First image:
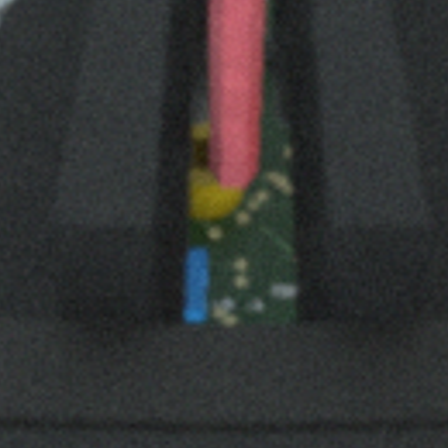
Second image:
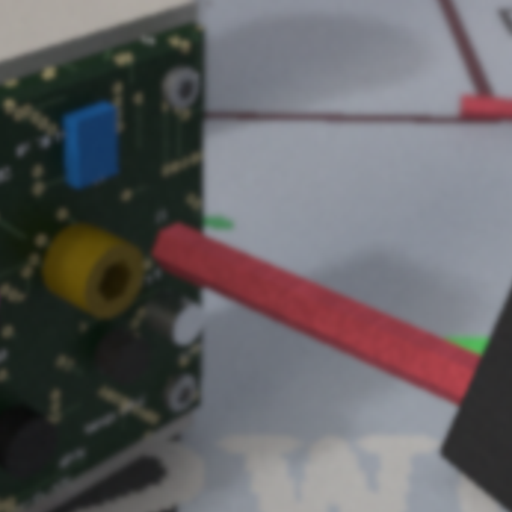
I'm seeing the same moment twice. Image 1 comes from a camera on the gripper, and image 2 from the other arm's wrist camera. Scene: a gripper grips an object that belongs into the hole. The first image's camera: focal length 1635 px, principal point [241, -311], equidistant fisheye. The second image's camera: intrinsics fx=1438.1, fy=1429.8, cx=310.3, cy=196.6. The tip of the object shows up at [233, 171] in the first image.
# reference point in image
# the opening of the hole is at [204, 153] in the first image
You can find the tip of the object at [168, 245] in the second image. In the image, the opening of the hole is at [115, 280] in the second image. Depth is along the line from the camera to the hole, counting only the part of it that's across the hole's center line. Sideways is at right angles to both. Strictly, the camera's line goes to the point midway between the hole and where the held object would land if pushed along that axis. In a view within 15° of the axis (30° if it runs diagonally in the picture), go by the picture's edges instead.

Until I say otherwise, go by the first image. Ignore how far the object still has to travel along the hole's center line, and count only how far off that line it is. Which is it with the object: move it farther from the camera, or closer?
Move it farther from the camera, 10.6 mm.
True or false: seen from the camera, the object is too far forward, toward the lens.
True
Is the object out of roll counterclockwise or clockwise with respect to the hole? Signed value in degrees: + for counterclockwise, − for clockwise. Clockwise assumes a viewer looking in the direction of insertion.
2
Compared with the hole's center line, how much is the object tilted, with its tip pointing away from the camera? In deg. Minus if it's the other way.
2
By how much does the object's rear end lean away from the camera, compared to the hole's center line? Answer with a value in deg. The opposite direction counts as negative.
-2
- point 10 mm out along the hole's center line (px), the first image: [202, 99]
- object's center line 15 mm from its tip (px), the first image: [235, 86]
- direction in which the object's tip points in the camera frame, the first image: [-0.02, 0.75, 0.66]
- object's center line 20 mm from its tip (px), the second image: [321, 314]
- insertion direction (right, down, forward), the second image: [-0.76, -0.32, 0.57]
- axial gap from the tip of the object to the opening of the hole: 11.9 mm
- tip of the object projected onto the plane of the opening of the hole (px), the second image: [87, 205]
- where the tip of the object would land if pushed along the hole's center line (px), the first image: [233, 233]
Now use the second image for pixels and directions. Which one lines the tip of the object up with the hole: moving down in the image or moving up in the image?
down
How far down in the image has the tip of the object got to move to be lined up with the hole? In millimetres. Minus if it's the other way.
5.7
